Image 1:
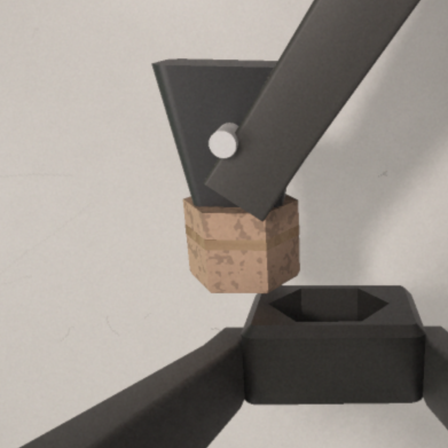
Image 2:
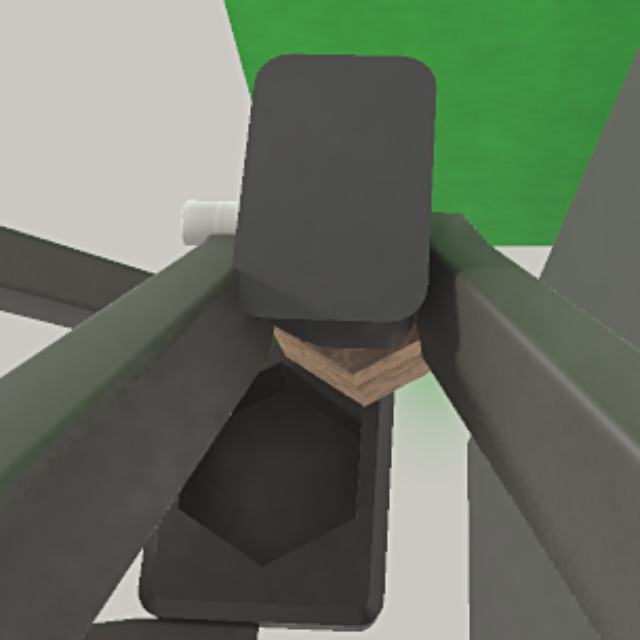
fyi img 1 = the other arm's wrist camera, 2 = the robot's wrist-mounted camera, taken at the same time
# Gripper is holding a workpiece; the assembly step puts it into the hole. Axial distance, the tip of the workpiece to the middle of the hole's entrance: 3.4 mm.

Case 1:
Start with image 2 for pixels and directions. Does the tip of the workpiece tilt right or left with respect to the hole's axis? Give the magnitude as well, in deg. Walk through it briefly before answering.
Tip at (371, 316)
50 mm back along its center line: (340, 193)
If it were straight, that would be at (382, 194)
The difference has a component of 42.3 px left
At about 8.34 px/mm, that's 42.3 / 8.34 = 5.1 mm
Its back end leans asin(5.1 / 50) = 6° that way, so its tip points right
=> Right, 6 degrees
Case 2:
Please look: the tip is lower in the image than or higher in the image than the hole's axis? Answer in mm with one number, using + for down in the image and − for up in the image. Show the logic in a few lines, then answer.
Tip at (371, 316), hole at (272, 460)
Gap along the axis ≈ 3.4 mm
Pushed straight in, it lands at (370, 322)
Its miss has a component of 139.6 px up in the image
Scale that way ≈ 6.32 px/mm
Offset = 139.6 / 6.32 = 22.1 mm
=> -22.1
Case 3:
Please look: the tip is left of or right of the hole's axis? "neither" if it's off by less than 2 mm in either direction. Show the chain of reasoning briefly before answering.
Tip at (371, 316), hole at (272, 460)
Gap along the axis ≈ 3.4 mm
Pushed straight in, it lands at (370, 322)
Its miss has a component of 93.5 px right
Scale that way ≈ 6.39 px/mm
Offset = 93.5 / 6.39 = 14.6 mm
=> Right
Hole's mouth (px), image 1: (329, 303)
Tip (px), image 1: (245, 275)
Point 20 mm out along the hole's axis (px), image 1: (328, 225)
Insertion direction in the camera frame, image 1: [-0.02, 0.95, 0.31]
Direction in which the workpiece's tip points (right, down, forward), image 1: [-0.02, 0.91, 0.41]
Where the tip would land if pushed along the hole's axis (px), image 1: (246, 287)
